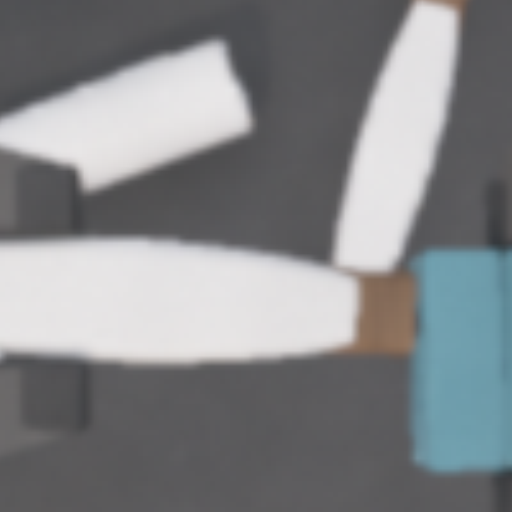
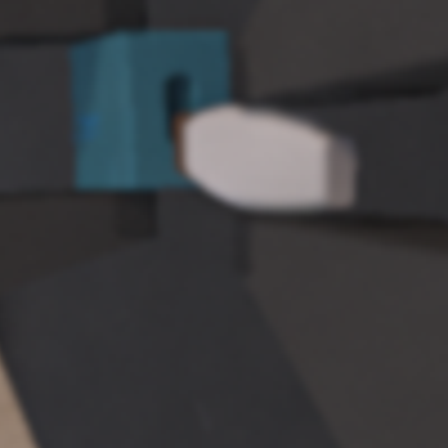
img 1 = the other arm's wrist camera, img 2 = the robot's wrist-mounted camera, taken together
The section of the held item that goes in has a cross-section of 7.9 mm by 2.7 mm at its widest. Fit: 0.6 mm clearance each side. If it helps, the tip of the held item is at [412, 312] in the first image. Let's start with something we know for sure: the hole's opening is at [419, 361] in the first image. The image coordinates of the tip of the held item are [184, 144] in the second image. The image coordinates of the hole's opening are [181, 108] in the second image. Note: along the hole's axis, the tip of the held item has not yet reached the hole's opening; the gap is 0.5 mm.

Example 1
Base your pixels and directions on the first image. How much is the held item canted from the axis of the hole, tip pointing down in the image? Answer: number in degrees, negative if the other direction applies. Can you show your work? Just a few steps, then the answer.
Tip at [412, 312]
30 mm back along its center line: [90, 298]
If it were straight, that would be at [91, 321]
The difference has a component of 22.2 px up in the image
At about 10.79 px/mm, that's 22.2 / 10.79 = 2.1 mm
Its rear end leans asin(2.1 / 30) = 4° that way, so its tip points down in the image
=> 4
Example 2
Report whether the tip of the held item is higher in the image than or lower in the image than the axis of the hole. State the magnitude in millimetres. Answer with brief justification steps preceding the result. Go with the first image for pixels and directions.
Tip at [412, 312], hole at [419, 361]
Gap along the axis ≈ 0.5 mm
Pushed straight in, it lands at [417, 312]
Its miss has a component of 48.5 px up in the image
Scale that way ≈ 10.75 px/mm
Offset = 48.5 / 10.75 = 4.5 mm
=> 4.5 mm higher
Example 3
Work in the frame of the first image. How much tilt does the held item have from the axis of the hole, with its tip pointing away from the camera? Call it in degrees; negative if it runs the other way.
5
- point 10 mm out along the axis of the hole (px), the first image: [312, 364]
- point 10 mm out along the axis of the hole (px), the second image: [211, 104]
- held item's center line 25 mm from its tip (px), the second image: [248, 155]
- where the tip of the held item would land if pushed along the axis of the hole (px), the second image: [183, 144]
